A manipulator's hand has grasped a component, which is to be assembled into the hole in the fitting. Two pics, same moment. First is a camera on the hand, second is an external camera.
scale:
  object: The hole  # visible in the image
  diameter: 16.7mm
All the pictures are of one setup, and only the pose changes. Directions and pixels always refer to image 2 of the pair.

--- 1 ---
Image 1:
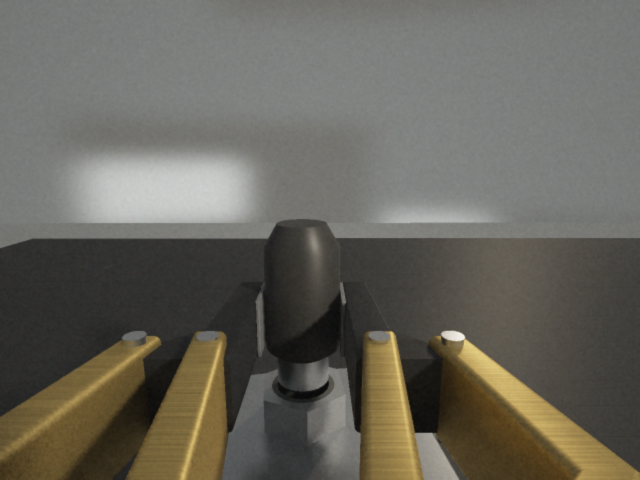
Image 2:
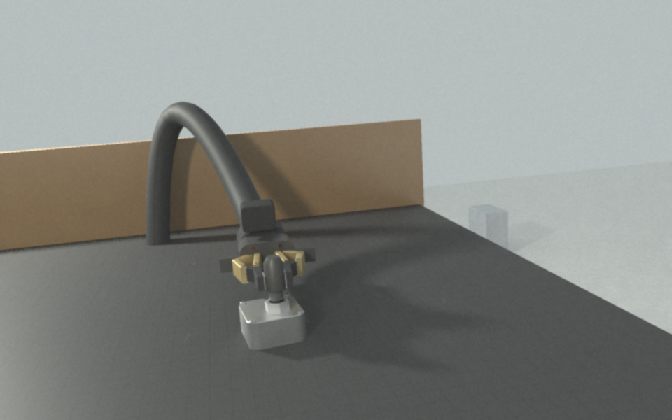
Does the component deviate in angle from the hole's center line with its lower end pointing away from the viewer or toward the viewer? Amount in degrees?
0 deg
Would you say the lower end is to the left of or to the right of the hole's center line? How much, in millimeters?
0 mm
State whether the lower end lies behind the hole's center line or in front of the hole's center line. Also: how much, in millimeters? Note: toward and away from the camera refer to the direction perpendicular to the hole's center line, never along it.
0 mm
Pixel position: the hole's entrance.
(276, 300)
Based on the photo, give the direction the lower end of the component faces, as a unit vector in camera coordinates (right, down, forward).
[0.07, 0.98, 0.20]
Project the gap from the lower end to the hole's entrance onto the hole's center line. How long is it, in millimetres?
0 mm

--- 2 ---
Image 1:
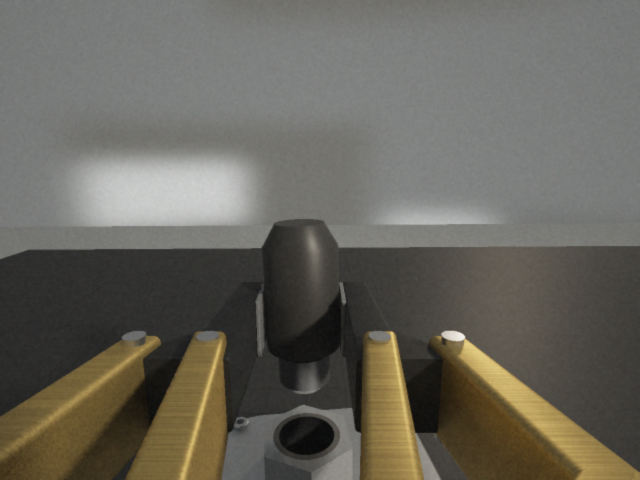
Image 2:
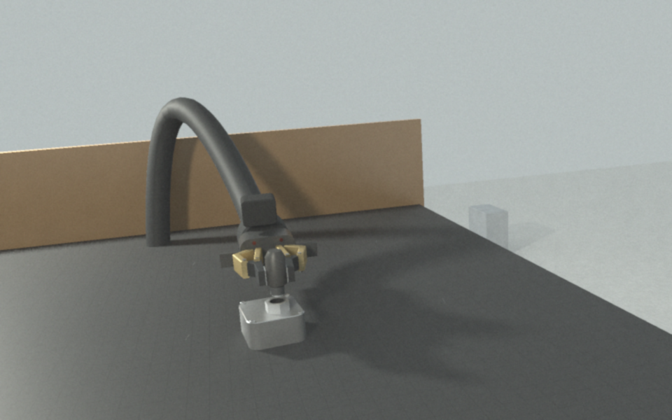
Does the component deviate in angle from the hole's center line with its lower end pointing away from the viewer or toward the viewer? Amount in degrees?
away, 1 deg
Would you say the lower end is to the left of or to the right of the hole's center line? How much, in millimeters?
right, 1 mm
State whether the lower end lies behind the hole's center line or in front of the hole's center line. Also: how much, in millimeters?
in front, 11 mm
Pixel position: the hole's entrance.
(276, 300)
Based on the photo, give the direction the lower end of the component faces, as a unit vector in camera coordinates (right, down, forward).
[0.04, 0.98, 0.21]
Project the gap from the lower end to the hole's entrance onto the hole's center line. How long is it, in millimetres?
10 mm

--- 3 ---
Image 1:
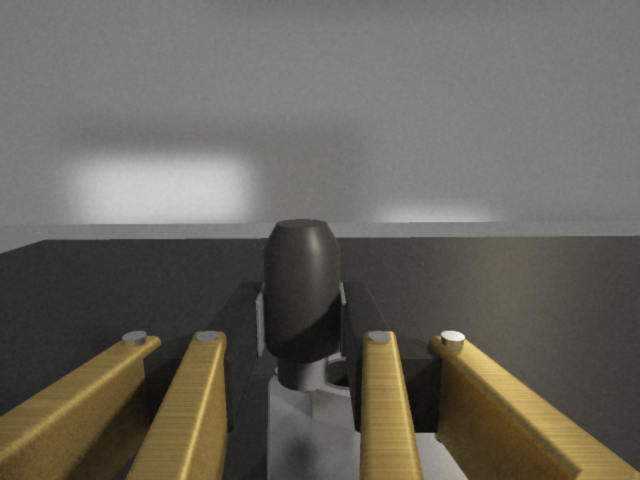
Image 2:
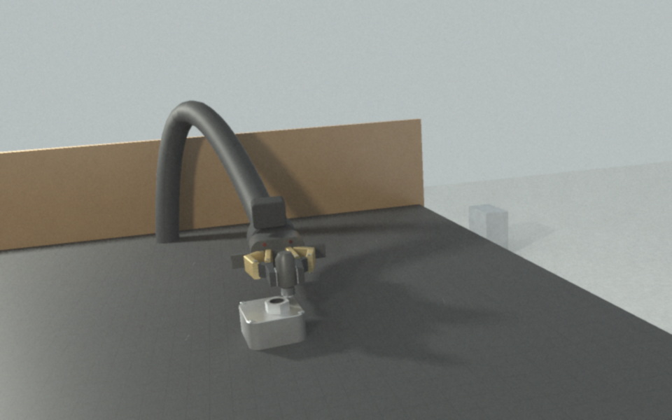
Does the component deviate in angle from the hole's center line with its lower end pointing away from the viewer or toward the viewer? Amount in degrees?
0 deg
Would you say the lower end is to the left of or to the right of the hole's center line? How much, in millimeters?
right, 14 mm
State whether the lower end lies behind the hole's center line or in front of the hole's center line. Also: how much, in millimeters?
behind, 9 mm
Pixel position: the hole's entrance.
(276, 300)
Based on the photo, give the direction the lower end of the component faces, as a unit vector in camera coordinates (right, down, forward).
[0.07, 0.98, 0.20]
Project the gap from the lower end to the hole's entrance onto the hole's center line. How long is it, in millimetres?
1 mm
